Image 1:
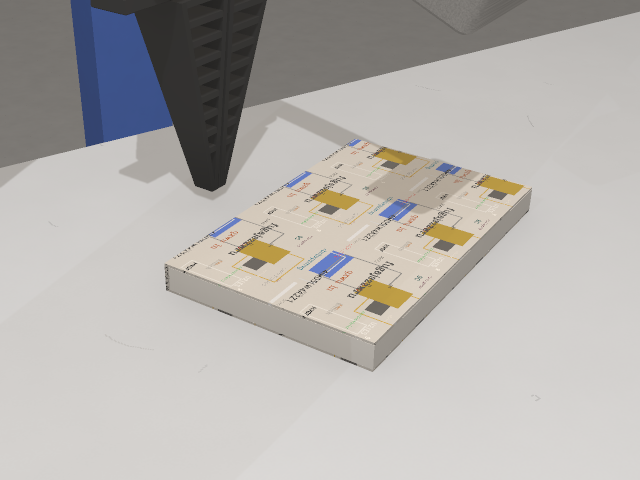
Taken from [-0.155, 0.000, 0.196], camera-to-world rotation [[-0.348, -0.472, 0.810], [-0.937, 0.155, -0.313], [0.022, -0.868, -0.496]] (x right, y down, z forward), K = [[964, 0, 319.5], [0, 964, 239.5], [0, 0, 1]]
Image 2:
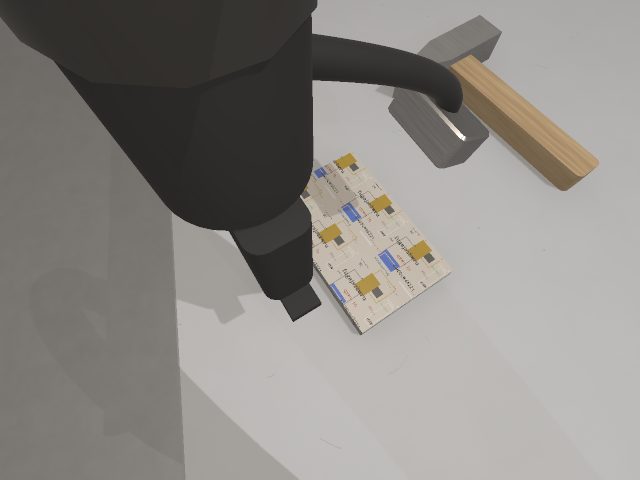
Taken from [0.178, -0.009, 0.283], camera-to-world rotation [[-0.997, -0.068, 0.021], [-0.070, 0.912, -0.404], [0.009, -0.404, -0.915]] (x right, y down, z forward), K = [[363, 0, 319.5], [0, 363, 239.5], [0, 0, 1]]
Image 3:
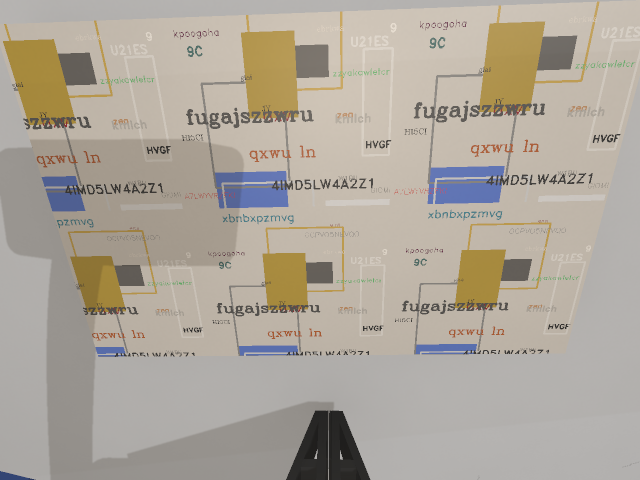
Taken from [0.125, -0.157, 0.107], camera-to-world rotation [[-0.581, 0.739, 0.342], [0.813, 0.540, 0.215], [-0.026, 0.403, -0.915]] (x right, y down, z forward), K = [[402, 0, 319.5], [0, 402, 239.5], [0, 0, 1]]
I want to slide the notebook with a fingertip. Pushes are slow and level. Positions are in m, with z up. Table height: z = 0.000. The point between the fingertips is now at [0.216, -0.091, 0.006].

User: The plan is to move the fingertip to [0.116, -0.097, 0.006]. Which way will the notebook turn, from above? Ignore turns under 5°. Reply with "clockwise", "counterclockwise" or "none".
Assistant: counterclockwise

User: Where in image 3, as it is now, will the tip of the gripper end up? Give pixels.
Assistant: [539, 181]
